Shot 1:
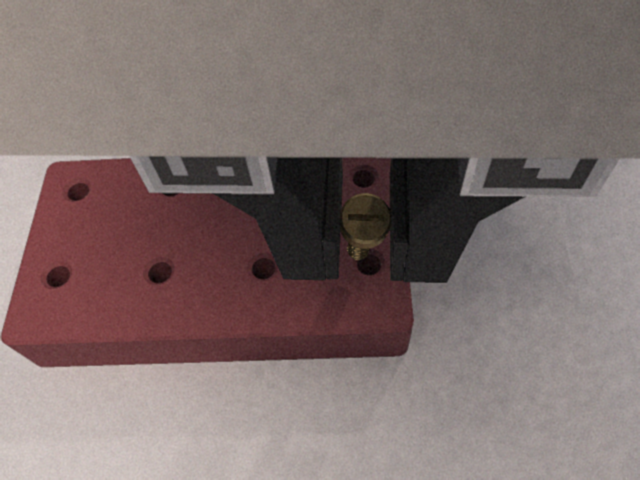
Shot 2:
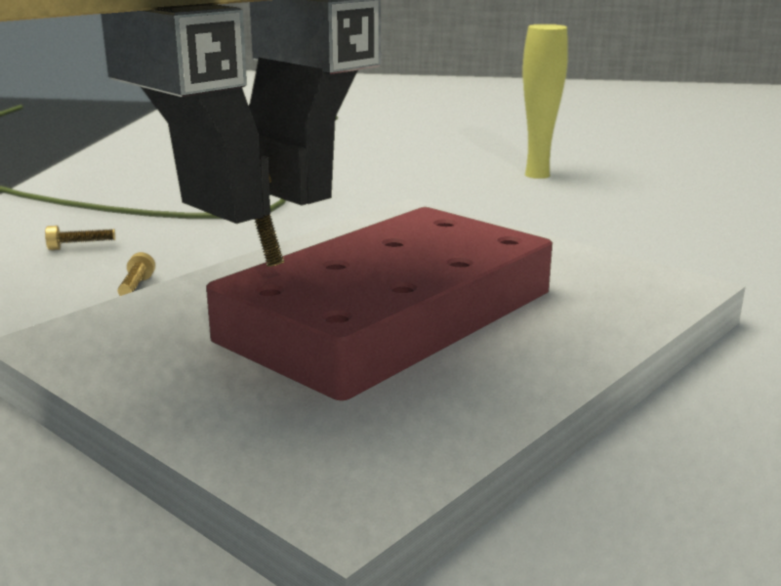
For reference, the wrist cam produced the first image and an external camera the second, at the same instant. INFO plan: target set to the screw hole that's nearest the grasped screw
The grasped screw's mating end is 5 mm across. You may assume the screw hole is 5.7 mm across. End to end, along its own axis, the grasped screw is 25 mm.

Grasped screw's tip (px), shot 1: (357, 249)
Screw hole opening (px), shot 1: (369, 262)
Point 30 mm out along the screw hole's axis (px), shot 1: (371, 186)
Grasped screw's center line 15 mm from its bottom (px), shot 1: (362, 231)
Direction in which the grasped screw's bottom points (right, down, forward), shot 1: [0.01, 0.23, 0.97]
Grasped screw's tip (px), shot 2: (275, 263)
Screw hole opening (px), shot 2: (269, 290)
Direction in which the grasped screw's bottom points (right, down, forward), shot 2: [0.24, 0.94, 0.23]
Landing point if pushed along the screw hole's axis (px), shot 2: (276, 287)
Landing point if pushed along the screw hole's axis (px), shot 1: (358, 263)

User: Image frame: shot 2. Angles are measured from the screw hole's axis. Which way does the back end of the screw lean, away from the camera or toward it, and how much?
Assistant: Away from the camera, 11.0 degrees.

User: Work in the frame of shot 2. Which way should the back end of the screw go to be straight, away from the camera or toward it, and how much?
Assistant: Toward the camera, 11.0 degrees.

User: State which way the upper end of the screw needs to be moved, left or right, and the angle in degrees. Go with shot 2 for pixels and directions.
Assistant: Right, 12.6 degrees

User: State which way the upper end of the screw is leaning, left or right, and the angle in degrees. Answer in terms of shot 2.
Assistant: Left, 12.6 degrees

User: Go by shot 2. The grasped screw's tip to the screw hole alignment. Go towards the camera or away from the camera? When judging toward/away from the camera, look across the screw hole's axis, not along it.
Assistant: Towards

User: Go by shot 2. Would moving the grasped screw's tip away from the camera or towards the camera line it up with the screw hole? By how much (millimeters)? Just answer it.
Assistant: Towards, 1.7 mm

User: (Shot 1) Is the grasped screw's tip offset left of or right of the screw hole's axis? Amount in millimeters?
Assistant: Left, 2.5 mm

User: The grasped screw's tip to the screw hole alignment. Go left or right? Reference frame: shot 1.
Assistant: Right
